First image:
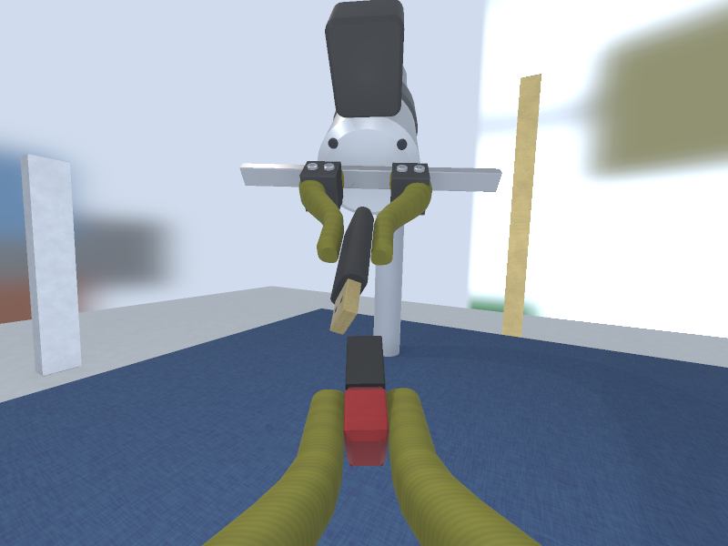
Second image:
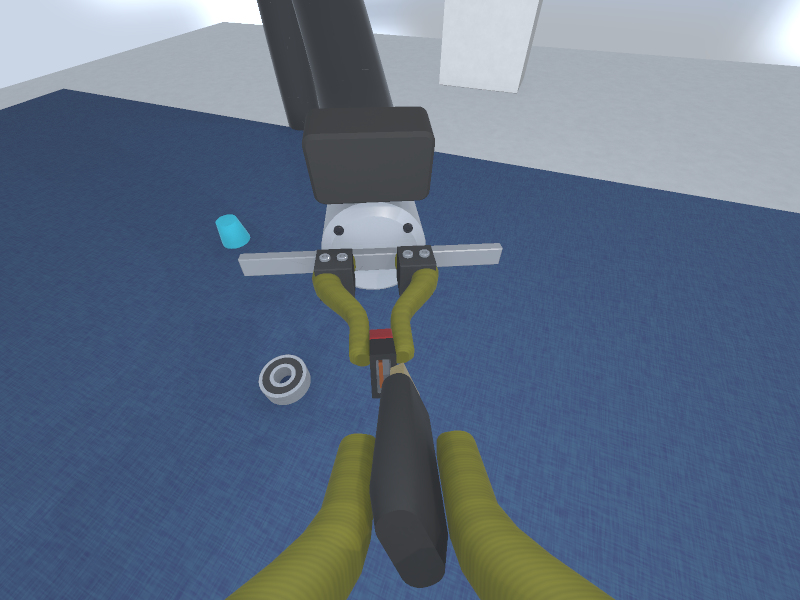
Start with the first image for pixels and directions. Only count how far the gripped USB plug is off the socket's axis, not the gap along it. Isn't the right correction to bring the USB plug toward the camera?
No
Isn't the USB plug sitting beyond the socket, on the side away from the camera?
No
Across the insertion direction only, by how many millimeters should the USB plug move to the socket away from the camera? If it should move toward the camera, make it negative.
+3 mm
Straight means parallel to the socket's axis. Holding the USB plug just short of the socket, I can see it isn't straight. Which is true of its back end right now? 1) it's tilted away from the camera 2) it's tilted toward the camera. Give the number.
2
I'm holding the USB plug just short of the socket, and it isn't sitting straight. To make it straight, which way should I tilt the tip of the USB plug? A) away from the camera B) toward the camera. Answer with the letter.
B
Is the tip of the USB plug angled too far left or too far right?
Too far left
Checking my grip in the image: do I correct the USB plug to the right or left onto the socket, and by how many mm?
Right, 6 mm
